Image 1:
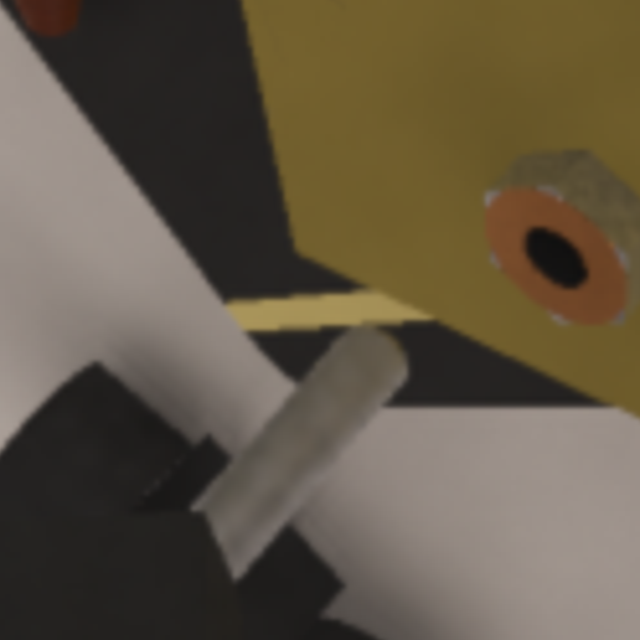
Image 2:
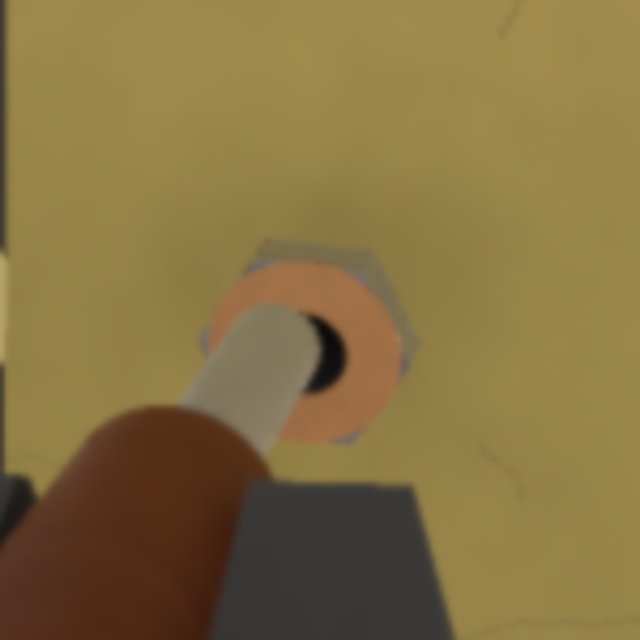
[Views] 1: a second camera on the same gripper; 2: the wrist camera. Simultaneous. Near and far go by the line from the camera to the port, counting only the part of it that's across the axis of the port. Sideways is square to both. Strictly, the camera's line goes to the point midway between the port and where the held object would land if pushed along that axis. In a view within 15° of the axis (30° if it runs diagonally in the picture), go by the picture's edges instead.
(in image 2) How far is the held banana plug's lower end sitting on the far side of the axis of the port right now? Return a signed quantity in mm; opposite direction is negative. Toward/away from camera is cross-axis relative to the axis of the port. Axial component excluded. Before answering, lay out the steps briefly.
Image 2: tip at (276, 342), port at (304, 353)
Image 1: tip at (383, 345), port at (555, 258)
Let g be the gap along the axis, d the offset away from image 2's camera, and s the offset to the right in image 2
s ≈ -1.4 mm
In image 2 it looks 0.1 mm out along the axis: 0.37 g + 0.93 d + 0.02 s = 0.1
In image 1 it looks 9.5 mm out along the axis: 0.82 g - 0.06 d - 0.57 s = 9.5
Solving: g = 10.3 mm, d = -4.0 mm
Answer: -4.0
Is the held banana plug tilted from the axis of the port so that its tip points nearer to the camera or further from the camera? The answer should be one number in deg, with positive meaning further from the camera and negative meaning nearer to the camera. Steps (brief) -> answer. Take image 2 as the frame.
Tip at (276, 342)
20 mm back along its center line: (159, 528)
If it were straight, that would be at (176, 524)
The difference has a component of 11.6 px further from the camera
At about 25.23 px/mm, that's 11.6 / 25.23 = 0.5 mm
Its tail end leans asin(0.5 / 20) = 1° that way, so its tip points nearer to the camera
Answer: -1
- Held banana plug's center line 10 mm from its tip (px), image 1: (269, 479)
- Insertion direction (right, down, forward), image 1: [0.54, -0.71, 0.45]
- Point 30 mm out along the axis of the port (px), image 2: (167, 624)
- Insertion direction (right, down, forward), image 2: [0.01, -0.38, 0.93]
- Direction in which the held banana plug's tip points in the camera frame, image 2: [0.04, -0.38, 0.92]
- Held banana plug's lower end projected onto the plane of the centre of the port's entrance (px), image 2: (314, 272)
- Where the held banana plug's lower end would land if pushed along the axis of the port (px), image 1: (492, 225)
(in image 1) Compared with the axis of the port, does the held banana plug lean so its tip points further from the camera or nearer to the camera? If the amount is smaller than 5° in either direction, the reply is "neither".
neither
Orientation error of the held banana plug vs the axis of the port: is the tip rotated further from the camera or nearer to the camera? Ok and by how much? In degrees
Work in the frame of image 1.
1° nearer
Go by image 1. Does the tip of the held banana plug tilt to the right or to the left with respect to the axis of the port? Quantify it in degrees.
1° left
